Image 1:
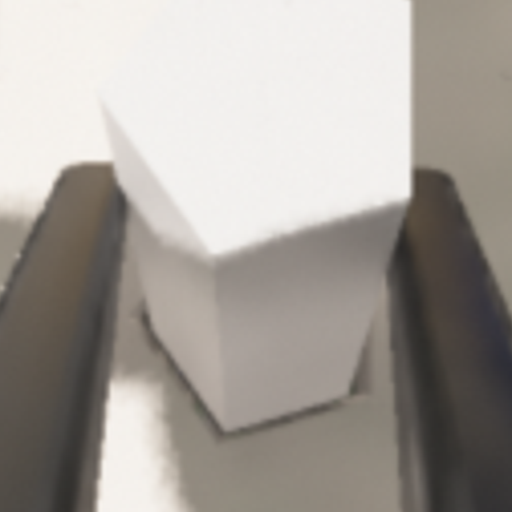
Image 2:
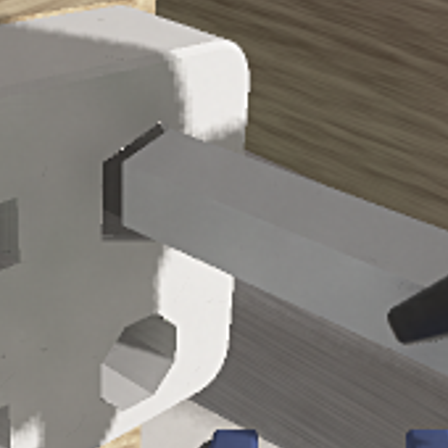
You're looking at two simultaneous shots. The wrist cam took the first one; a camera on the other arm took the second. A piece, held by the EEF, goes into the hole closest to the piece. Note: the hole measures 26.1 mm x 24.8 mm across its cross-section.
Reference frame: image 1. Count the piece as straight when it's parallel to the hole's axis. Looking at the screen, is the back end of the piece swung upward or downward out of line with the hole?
downward
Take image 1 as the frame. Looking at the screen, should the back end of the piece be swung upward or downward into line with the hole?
upward
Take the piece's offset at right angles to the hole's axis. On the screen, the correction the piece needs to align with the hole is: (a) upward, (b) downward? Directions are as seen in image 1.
(a) upward
